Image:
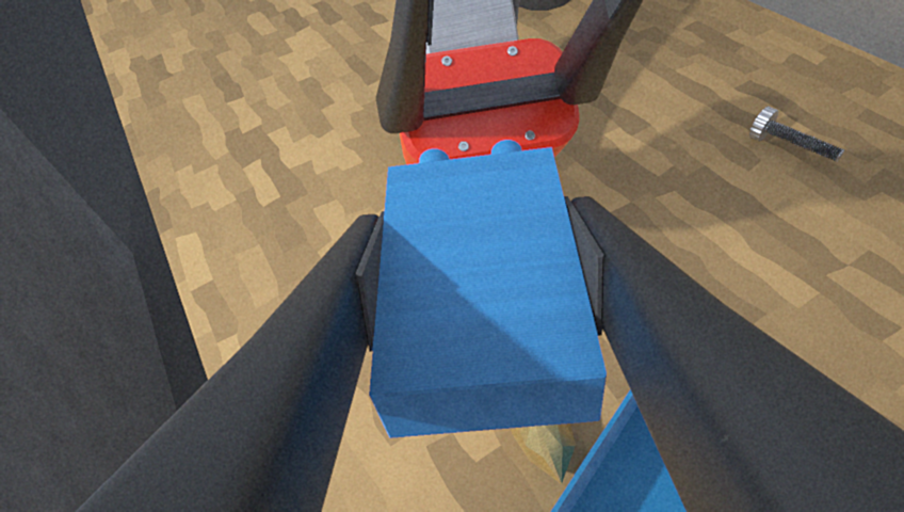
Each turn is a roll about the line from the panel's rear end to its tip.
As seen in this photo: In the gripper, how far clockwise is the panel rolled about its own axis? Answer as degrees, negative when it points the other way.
-2
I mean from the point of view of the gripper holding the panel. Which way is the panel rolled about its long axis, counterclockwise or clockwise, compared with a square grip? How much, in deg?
2° counterclockwise
